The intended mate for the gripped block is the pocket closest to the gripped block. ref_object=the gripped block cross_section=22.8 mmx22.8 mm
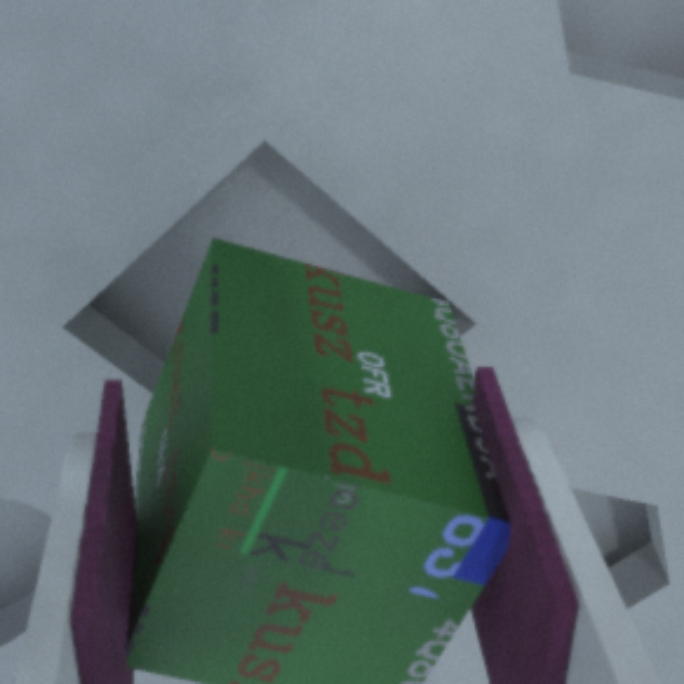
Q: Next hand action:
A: Swing the gripped block's back end 2 degrees to the left, pivoting on its leading end. Roll it 25 degrees clockwise, as seen from its back end. Then slide it straight in.

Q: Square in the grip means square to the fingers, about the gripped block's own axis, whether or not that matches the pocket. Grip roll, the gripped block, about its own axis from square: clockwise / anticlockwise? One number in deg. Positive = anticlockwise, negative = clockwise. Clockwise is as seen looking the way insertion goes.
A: -20

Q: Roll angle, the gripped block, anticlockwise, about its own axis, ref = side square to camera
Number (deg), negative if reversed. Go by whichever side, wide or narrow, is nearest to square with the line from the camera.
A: -24
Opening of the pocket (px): (267, 325)
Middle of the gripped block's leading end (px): (289, 365)
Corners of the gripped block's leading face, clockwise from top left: (212, 237), (448, 302), (357, 477), (141, 424)
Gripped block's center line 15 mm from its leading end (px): (300, 482)
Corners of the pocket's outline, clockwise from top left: (62, 327), (264, 140), (476, 324), (270, 481)
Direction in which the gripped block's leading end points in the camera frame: [0.00, -0.46, 0.89]
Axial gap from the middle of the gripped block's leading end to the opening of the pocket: 7 mm
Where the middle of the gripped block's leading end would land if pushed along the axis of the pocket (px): (287, 319)
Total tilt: 2 degrees
